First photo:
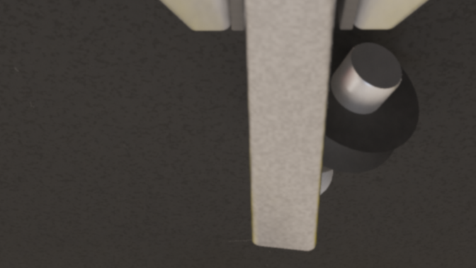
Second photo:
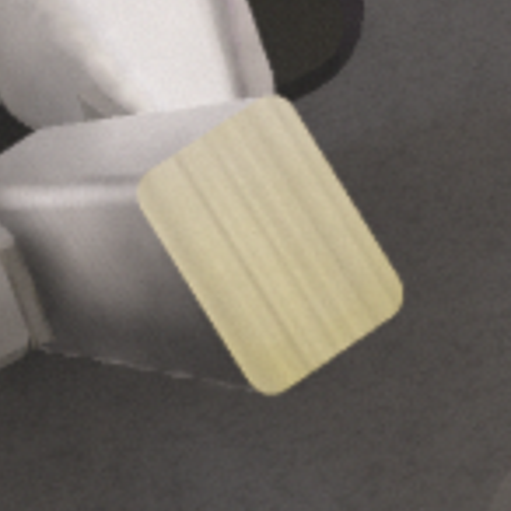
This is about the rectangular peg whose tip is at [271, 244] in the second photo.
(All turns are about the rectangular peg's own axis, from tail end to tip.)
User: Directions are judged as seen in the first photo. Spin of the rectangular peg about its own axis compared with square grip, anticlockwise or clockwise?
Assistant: Clockwise
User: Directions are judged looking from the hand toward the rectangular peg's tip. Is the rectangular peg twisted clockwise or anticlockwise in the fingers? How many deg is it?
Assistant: 8° clockwise
